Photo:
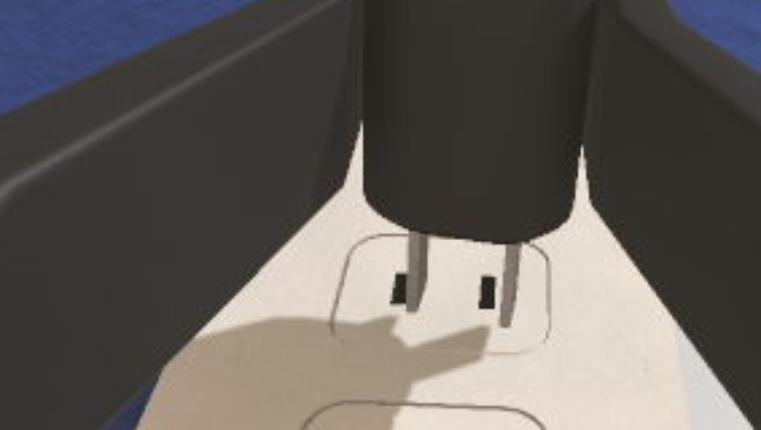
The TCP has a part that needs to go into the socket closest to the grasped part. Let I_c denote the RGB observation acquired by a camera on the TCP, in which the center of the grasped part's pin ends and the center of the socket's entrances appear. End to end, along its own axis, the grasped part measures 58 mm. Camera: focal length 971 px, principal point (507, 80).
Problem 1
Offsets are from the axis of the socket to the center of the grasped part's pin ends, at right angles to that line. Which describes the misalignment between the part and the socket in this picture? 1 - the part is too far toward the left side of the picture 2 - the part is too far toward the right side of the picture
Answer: 2

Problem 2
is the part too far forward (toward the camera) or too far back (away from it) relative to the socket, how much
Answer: too far forward, 7.7 mm

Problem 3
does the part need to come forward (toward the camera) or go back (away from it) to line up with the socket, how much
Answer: back, 7.7 mm

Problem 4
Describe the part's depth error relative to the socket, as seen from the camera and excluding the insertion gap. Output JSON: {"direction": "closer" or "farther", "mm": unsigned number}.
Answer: {"direction": "closer", "mm": 7.7}

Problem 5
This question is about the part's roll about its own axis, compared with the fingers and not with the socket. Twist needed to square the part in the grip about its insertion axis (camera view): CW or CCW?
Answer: CCW

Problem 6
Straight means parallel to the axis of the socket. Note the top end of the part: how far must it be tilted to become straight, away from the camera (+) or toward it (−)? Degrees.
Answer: -3°

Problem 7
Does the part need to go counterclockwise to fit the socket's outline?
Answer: Yes

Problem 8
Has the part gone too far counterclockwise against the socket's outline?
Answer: No

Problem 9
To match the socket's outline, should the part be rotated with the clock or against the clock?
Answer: against

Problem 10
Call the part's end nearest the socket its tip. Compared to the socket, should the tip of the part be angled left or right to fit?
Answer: Right.

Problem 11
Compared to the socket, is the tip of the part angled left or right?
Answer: Left.
